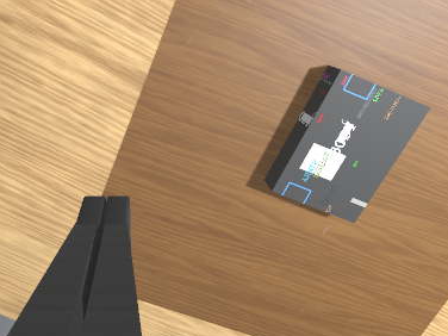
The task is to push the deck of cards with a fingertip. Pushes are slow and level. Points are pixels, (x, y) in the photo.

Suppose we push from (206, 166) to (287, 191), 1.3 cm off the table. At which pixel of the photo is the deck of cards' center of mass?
(341, 146)

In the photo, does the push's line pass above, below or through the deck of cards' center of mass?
Below it

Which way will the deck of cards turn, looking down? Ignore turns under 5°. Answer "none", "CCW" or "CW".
CCW
